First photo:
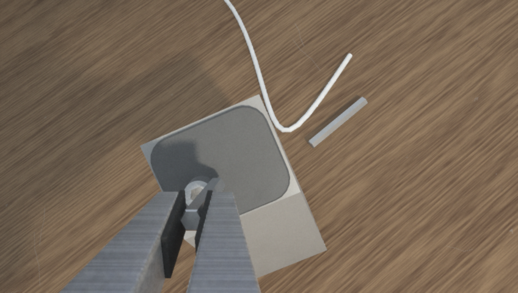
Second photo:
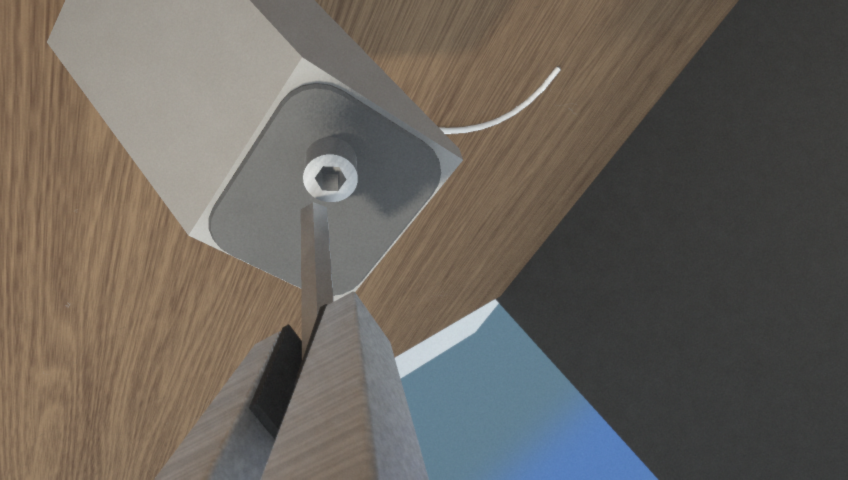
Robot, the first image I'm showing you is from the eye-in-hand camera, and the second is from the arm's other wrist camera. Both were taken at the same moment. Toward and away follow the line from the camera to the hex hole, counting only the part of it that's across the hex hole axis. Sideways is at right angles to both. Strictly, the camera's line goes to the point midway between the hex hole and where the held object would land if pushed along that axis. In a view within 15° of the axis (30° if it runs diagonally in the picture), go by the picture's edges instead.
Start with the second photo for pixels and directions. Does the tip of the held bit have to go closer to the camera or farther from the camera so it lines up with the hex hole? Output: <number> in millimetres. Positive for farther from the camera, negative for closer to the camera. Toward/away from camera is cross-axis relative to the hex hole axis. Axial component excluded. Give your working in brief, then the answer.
The second photo: tip at (314, 213), hex hole at (330, 178)
The first photo: tip at (217, 185), hex hole at (198, 195)
Let g be the gap along the axis, d the offset away from the second photo's camera, and s the offset to the right in the second photo
s ≈ -3.9 mm
In the second photo it looks 9.3 mm out along the axis: 0.48 g + 0.88 d + 0.02 s = 9.3
In the first photo it looks -8.3 mm out along the axis: 0.3 g - 0.95 d - 0.09 s = -8.3
Solving: g = 1.8 mm, d = 9.7 mm
=> -9.7
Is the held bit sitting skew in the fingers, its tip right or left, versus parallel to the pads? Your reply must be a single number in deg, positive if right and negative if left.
-1
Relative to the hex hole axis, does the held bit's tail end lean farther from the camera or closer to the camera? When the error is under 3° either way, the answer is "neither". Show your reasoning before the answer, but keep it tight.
If it were straight, the held bit would be seen about 32° from end-on
It's seen about 33° from end-on
Its tail end leans 33 - 32 = 1° farther from the camera, so its tip points closer to the camera
=> neither
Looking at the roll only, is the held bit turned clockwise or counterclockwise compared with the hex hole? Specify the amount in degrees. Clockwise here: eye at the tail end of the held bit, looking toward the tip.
23° clockwise
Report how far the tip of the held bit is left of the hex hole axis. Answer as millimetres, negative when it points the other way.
3.9
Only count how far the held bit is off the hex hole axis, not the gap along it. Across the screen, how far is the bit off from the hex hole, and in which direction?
3.9 mm to the left
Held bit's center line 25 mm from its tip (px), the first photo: (208, 197)
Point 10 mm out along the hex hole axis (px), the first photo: (194, 201)
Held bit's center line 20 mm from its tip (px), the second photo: (316, 258)
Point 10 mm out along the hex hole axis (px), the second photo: (330, 198)
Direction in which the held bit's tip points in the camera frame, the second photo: [-0.16, -0.57, 0.80]
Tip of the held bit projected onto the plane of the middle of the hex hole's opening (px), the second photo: (314, 210)
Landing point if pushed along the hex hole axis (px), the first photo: (217, 184)
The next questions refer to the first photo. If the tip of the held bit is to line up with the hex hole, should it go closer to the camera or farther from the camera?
Farther
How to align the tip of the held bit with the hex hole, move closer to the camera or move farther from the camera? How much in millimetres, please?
9.1 mm farther
